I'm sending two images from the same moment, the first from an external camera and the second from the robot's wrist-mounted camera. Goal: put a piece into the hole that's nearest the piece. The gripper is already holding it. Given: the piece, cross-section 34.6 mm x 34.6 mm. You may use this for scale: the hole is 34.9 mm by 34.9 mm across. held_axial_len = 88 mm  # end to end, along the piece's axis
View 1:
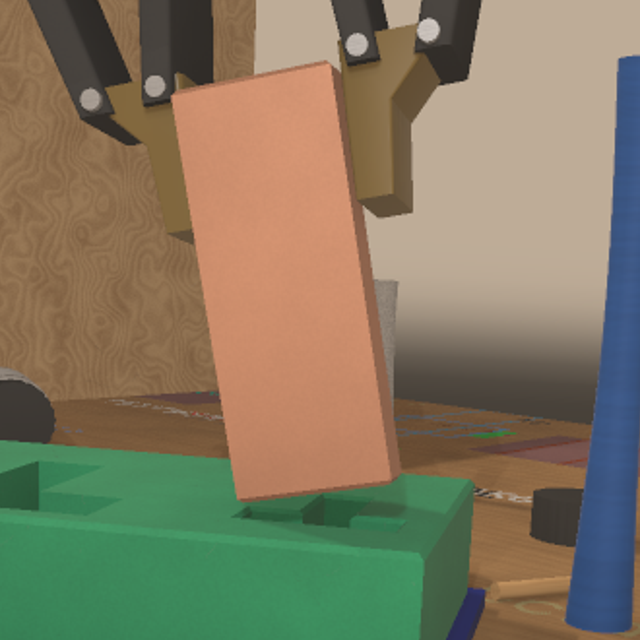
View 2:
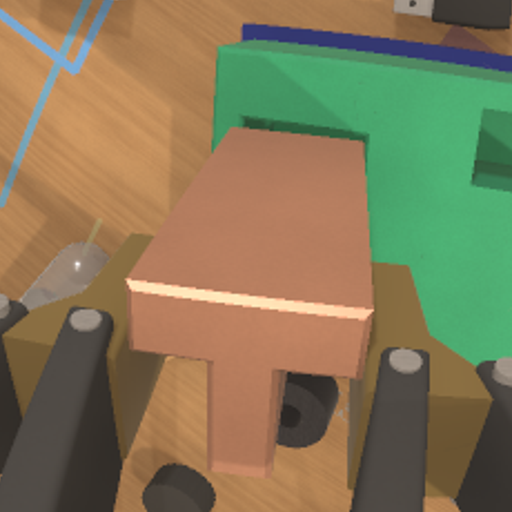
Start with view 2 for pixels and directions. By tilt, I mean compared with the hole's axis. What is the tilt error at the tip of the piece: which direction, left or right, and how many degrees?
Left, 12°
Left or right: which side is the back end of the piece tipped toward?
Right
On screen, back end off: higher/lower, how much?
Lower, 3°
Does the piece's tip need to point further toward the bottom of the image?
Yes
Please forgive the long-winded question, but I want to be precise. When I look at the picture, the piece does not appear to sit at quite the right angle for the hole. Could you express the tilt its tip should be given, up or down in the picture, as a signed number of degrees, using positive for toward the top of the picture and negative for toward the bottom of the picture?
-3°
